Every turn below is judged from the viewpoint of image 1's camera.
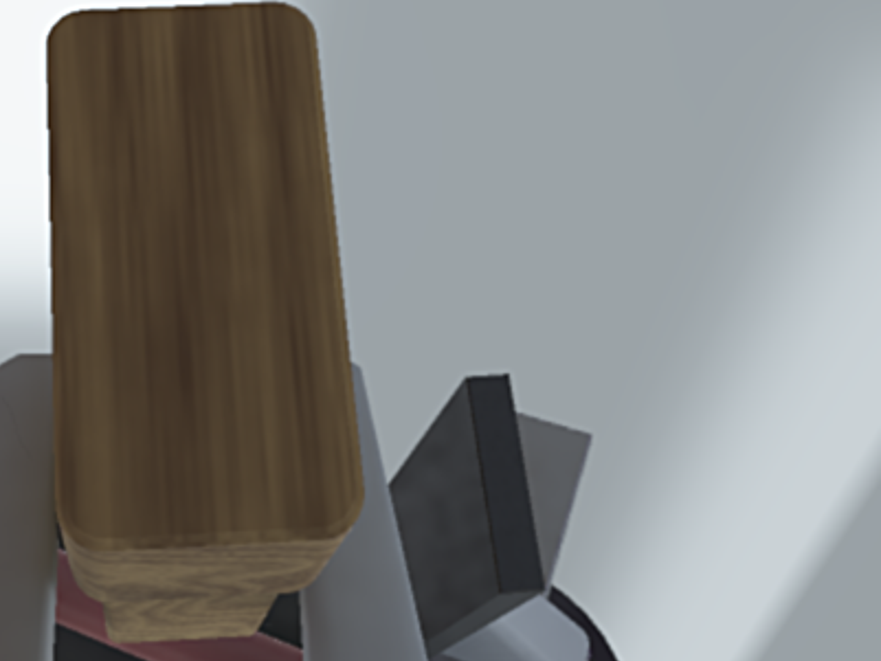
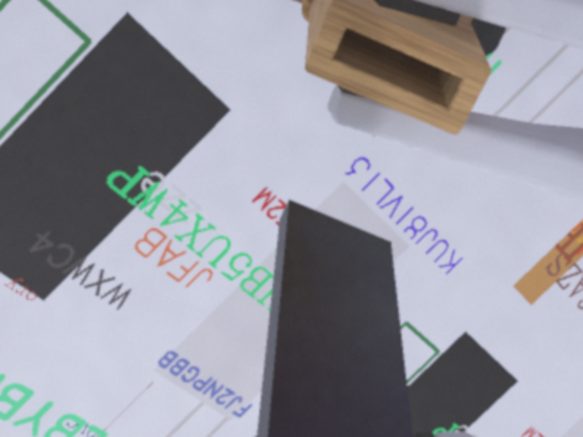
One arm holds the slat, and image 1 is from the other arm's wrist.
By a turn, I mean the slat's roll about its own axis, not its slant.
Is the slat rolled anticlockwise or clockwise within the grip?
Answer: anticlockwise
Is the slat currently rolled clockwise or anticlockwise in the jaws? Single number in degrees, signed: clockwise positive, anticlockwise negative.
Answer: -25.7
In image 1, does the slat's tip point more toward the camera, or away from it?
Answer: toward
